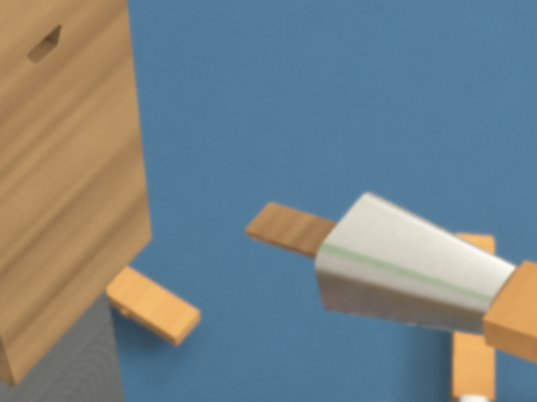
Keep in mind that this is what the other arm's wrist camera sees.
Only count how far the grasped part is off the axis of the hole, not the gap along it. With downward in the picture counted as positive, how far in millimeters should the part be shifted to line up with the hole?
-4.6 mm
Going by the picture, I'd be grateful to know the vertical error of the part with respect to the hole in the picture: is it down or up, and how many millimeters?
Down, 4.6 mm
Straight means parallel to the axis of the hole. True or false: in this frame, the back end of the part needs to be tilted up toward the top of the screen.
False
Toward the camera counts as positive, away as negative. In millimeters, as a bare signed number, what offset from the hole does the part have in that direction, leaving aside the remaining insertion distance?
-7.1
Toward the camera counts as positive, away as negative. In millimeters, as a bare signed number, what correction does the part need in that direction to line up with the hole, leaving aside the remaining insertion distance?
7.1
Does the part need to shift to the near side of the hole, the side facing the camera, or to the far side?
near
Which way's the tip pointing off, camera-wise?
Away from the camera.
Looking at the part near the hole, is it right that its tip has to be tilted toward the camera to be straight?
Yes
